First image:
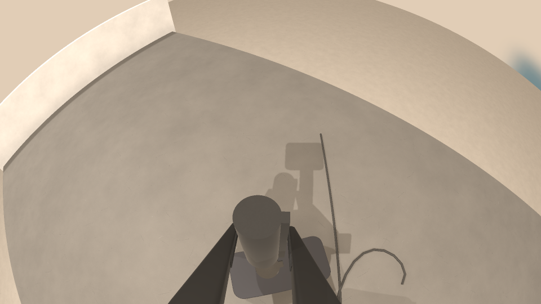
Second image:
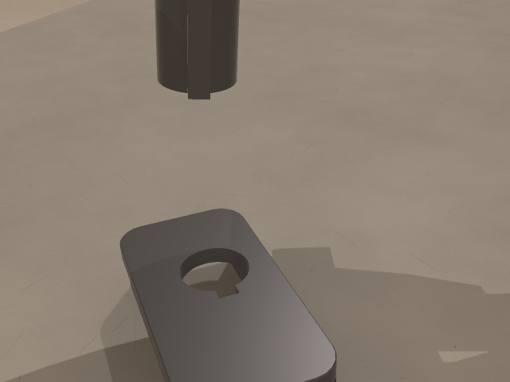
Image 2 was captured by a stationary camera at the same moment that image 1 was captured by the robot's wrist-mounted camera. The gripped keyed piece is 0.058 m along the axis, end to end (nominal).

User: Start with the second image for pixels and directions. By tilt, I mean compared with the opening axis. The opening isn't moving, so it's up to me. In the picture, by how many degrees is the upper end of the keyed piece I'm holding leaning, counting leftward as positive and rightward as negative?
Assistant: -5°
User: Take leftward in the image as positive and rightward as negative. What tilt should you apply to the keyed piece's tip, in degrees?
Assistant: -5°
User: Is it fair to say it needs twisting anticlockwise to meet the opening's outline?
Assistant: Yes
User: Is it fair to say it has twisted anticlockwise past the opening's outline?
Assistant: No
